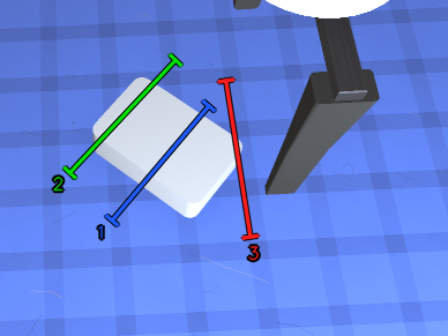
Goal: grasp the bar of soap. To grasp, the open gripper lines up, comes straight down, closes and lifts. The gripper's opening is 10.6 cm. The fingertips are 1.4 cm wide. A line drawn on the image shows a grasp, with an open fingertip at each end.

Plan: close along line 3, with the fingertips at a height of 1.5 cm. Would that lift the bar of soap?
No.
